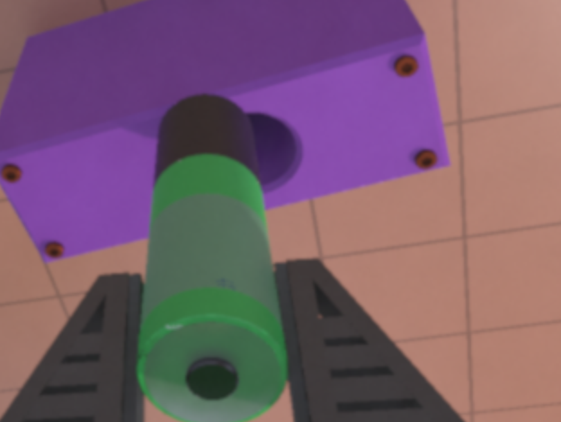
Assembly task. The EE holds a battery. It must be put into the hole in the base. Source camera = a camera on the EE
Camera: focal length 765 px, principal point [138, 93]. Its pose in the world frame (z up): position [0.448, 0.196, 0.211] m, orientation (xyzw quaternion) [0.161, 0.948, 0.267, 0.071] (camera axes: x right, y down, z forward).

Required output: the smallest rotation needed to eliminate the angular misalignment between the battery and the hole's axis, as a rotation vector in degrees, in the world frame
[-7, 1, 0]
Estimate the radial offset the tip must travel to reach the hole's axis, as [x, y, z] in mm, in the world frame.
[-6.8, 13.6, 0.0]
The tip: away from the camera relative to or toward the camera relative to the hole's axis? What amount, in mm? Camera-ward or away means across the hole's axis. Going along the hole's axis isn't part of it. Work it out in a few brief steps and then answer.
Tip at [205, 135], hole at [249, 154]
Gap along the axis ≈ 7.6 mm
Pushed straight in, it lands at [204, 116]
Its miss has a component of 41.5 px toward the camera
Scale that way ≈ 3.51 px/mm
Offset = 41.5 / 3.51 = 11.8 mm
So: Toward, 11.8 mm
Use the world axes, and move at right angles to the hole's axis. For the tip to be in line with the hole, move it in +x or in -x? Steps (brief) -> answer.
Move right ≈ 9.6 mm, along [-0.98, 0.22, 0.00]
Move away from the camera ≈ 11.8 mm, along [0.22, 0.98, 0.00]
x: 9.6 × -0.98 + 11.8 × 0.22 = -6.8 mm
So: -x
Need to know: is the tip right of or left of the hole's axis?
Left
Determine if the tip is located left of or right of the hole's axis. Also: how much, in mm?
Left, 9.6 mm
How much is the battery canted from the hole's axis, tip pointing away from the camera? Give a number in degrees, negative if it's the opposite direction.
7
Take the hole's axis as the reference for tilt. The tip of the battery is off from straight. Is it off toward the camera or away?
away
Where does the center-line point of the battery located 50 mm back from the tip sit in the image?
[209, 282]
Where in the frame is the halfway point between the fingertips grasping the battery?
[208, 279]
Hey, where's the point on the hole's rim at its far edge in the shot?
[251, 191]
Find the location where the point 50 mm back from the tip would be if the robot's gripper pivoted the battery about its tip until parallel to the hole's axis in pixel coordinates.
[213, 308]
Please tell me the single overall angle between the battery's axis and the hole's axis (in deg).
7°
